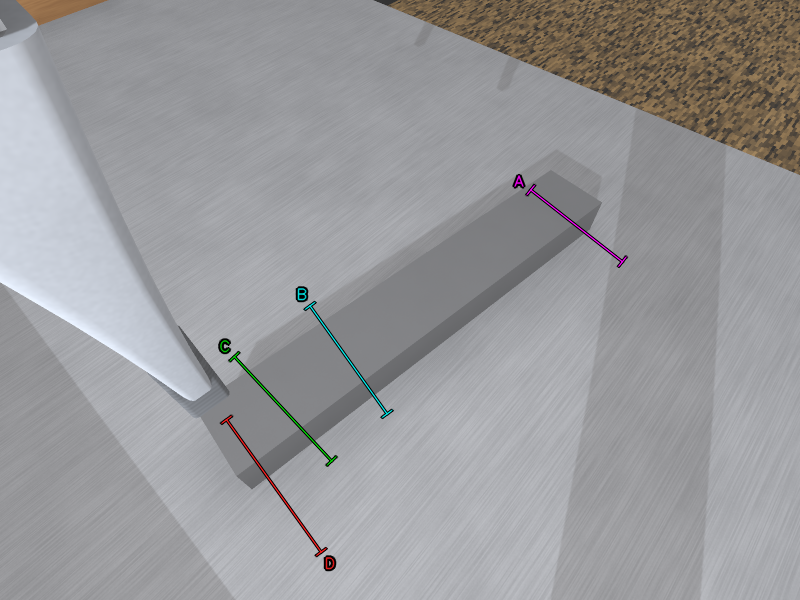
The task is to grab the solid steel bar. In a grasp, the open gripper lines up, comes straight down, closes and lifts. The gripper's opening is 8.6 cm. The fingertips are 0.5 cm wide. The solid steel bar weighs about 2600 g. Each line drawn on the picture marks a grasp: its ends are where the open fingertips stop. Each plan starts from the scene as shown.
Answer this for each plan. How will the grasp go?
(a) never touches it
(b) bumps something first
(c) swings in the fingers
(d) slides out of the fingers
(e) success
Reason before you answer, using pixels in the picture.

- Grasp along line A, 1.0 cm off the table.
Open fingertips: (530, 190) and (622, 261)
Way in: clear.
The fingers overlap it by 1.6 cm from their tips.
Width at the pads: 4.4 cm
Once gripped, the pads press on it head-on.
Weight: about 2600 g
Center of mass: (427, 302), 12.7 cm horizontally from the middle of where it's gripped
That's more twist than the pads can resist.
Answer: c

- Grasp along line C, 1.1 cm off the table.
Open fingertips: (234, 356) and (331, 460)
Way in: clear.
The fingers overlap it by 1.5 cm from their tips.
Width at the pads: 4.5 cm
Once gripped, the pads press on it about 5° from head-on.
Weight: about 2600 g
Center of mass: (427, 302), 10.6 cm horizontally from the middle of where it's gripped
That's more twist than the pads can resist.
Answer: c
